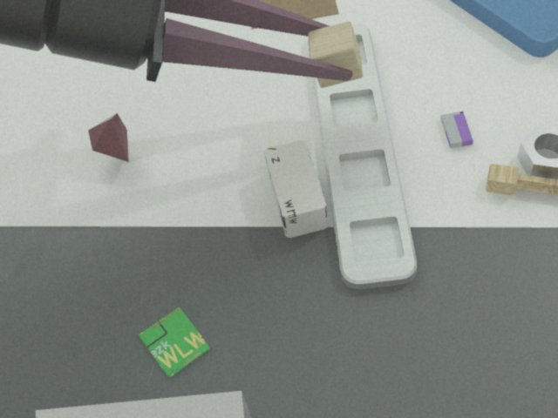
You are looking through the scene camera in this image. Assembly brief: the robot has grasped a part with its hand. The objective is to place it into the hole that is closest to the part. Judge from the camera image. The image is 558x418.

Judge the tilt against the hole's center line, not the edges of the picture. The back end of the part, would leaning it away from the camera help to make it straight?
No
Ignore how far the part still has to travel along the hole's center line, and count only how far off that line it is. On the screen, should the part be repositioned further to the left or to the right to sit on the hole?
It should be repositioned further to the right.
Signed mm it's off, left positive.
7.7 mm
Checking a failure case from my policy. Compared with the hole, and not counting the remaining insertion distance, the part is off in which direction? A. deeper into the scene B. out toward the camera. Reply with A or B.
A
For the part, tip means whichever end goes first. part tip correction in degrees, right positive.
-13
